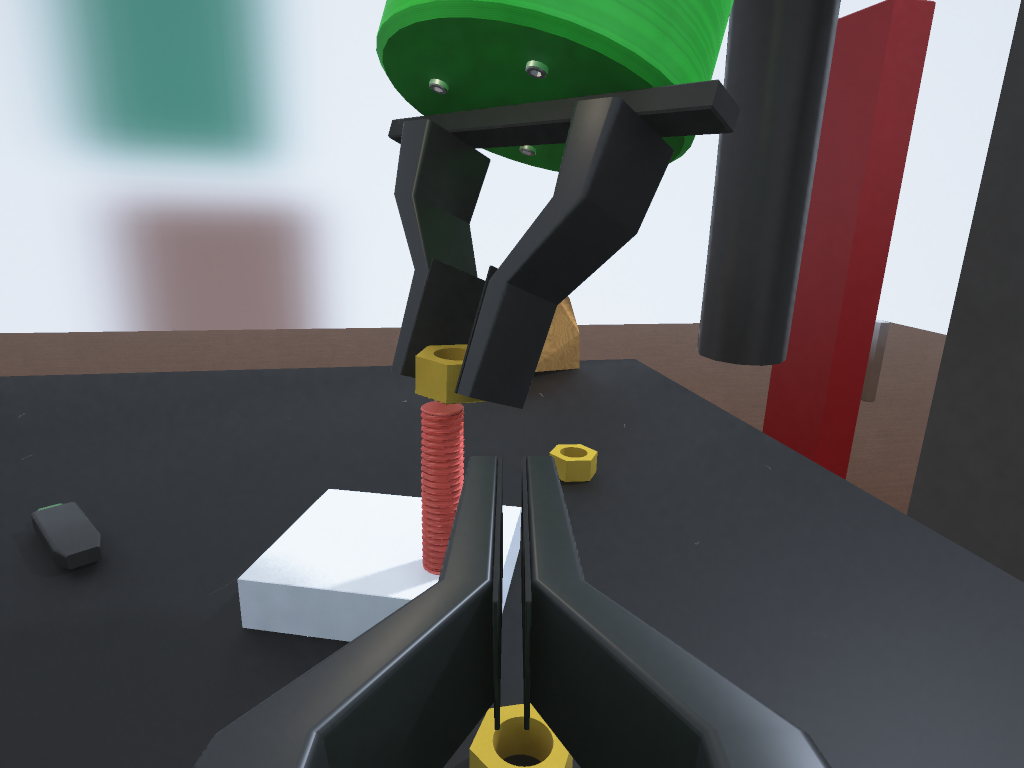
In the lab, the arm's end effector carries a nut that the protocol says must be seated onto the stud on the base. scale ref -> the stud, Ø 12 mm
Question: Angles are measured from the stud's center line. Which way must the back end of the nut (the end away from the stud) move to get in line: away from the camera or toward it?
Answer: Away from the camera

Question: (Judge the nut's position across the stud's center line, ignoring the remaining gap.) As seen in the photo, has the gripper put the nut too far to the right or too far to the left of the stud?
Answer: It has put it too far to the right.

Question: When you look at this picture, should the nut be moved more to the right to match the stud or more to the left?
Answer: left

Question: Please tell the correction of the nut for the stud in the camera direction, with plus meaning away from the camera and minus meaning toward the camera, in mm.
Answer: +1 mm

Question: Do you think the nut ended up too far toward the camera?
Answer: Yes

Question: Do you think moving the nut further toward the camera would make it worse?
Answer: Yes
